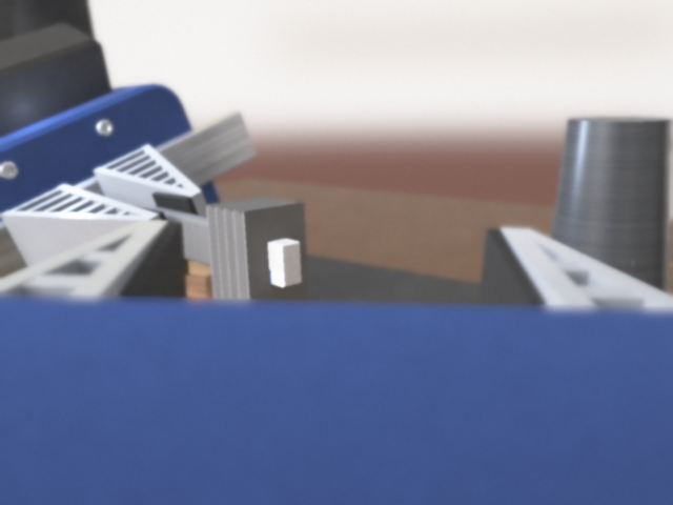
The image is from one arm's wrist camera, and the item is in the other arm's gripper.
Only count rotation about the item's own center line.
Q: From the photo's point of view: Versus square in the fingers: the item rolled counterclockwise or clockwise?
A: Clockwise
